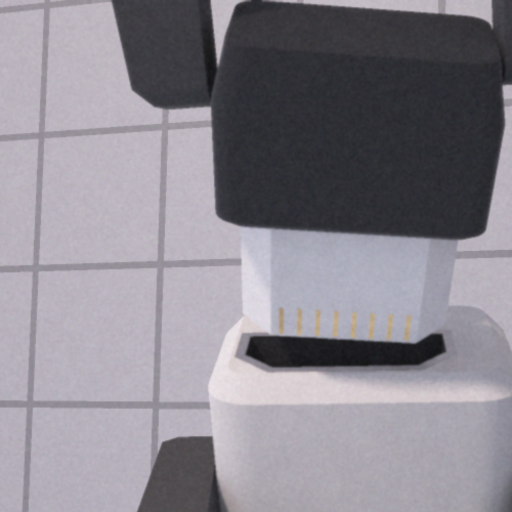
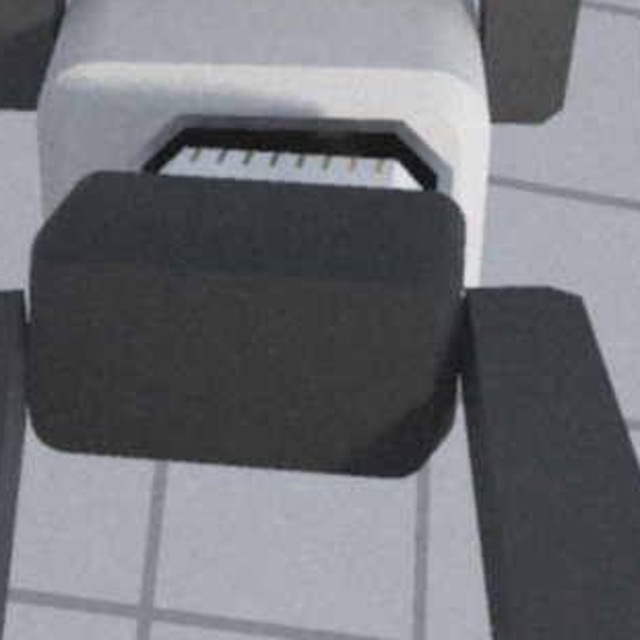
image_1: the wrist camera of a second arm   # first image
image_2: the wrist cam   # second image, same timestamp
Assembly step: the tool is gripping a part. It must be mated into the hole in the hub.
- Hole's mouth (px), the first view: (345, 350)
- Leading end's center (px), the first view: (344, 316)
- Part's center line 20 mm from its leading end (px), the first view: (355, 157)
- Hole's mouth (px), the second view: (289, 180)
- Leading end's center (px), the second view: (288, 209)
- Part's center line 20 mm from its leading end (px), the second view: (255, 298)
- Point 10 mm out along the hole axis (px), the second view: (285, 251)
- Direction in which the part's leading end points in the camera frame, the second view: [0.13, -0.26, 0.96]
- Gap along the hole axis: 4 mm
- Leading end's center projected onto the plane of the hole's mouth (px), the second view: (290, 180)
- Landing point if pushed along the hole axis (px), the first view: (345, 350)

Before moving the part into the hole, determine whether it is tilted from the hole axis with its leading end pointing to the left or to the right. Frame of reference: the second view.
Right

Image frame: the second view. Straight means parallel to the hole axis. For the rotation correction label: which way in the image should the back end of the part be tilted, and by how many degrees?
Right, 5°

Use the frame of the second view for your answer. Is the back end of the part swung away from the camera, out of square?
No
